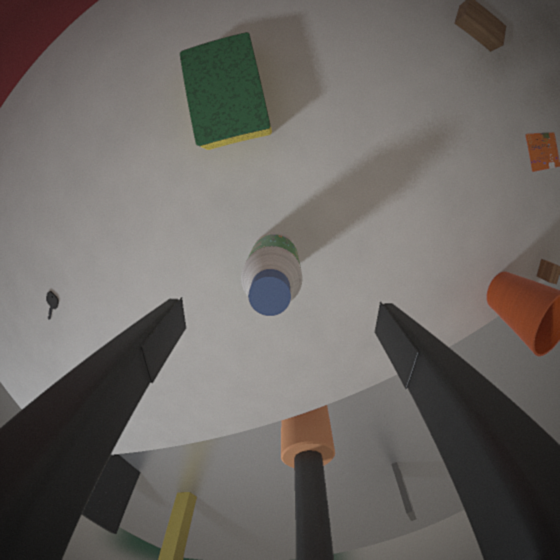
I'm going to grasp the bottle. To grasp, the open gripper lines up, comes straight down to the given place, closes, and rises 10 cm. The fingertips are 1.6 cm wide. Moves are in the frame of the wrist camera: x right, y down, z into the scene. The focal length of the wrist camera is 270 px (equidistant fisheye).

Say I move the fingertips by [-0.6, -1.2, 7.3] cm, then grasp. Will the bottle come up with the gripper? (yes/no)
yes
